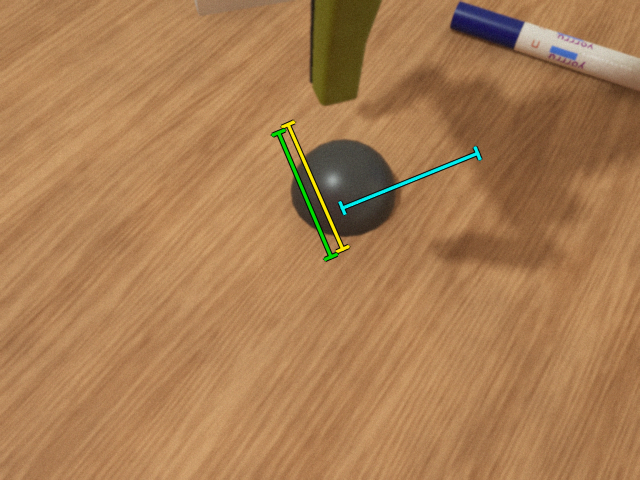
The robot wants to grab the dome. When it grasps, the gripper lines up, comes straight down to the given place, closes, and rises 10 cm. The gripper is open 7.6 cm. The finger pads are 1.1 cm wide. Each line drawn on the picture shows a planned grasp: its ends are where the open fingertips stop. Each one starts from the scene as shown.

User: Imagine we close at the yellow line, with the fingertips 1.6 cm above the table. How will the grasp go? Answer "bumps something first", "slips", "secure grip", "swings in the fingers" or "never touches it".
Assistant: slips

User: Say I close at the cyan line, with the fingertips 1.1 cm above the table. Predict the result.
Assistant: A finger hits the dome on the way in.
